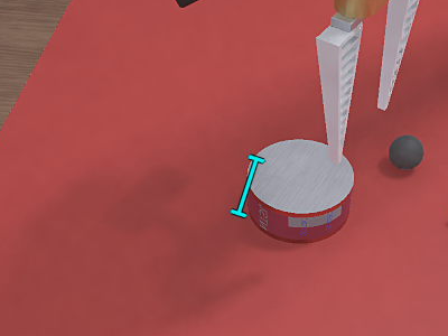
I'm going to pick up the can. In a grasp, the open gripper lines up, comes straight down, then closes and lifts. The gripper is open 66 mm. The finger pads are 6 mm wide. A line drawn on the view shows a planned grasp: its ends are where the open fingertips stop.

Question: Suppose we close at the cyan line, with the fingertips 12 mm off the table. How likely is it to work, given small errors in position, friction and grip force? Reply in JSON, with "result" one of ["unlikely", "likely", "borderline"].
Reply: {"result": "unlikely"}
